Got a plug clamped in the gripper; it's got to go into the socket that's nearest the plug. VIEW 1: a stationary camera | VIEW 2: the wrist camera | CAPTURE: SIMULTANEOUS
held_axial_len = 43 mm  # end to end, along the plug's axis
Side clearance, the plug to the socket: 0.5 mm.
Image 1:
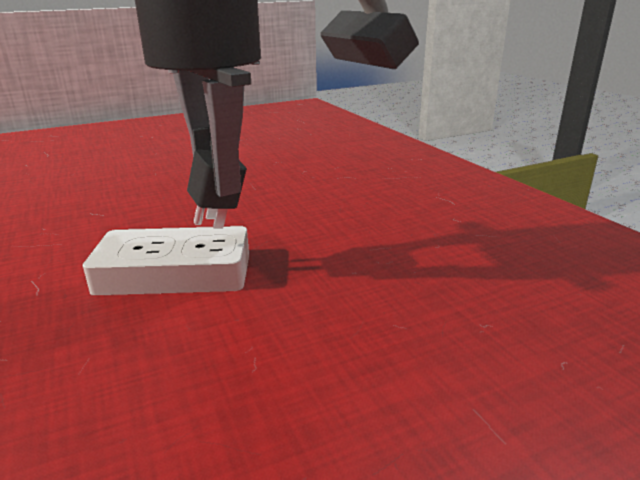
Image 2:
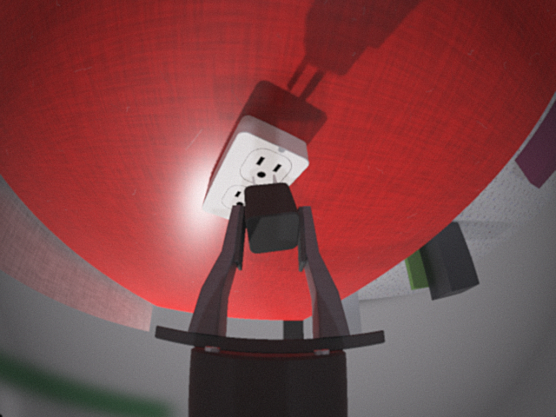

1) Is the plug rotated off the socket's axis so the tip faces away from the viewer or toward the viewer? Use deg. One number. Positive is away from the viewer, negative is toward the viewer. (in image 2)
16
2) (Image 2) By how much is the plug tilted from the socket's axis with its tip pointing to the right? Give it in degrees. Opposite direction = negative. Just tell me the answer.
-8
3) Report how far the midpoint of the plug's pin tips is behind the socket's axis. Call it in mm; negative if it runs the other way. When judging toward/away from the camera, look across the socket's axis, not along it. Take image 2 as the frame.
0
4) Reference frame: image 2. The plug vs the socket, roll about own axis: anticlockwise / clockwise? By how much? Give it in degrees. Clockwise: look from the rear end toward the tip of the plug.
29 degrees anticlockwise
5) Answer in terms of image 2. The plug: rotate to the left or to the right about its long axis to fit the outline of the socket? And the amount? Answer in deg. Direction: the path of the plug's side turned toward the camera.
29 degrees right
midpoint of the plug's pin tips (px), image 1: [206, 223]
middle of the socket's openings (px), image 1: [209, 245]
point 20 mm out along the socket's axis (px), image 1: [205, 216]
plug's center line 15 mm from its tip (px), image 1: [211, 202]
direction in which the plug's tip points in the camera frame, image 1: [-0.28, 0.85, 0.44]
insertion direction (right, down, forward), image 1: [0.02, 0.89, 0.45]
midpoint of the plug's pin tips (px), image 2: [264, 186]
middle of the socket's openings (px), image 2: [265, 169]
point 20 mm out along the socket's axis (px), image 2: [263, 191]
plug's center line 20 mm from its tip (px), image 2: [267, 205]
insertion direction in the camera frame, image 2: [0.00, -0.80, 0.60]
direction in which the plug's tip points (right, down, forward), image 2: [-0.16, -0.61, 0.78]
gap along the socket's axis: 15 mm
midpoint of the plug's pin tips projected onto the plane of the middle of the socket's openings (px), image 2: [265, 169]
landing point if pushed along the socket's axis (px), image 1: [209, 245]
